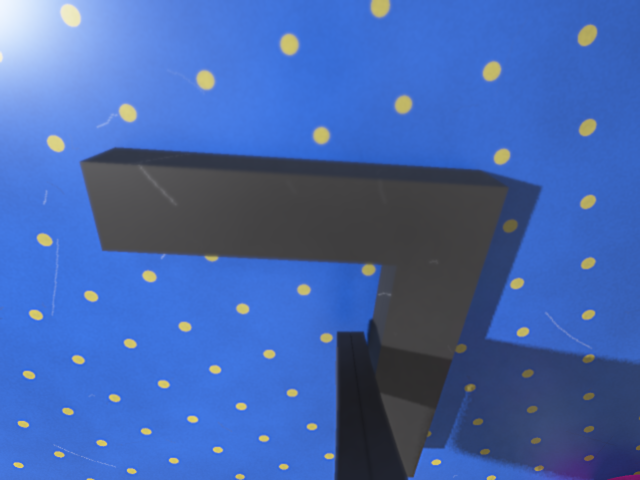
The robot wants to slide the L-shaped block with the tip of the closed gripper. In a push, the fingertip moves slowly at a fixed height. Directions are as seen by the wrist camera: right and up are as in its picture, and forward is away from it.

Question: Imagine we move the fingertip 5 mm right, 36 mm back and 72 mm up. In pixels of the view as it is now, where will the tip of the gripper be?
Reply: (389, 41)

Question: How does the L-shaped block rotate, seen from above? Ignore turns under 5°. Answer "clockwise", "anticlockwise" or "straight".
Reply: straight
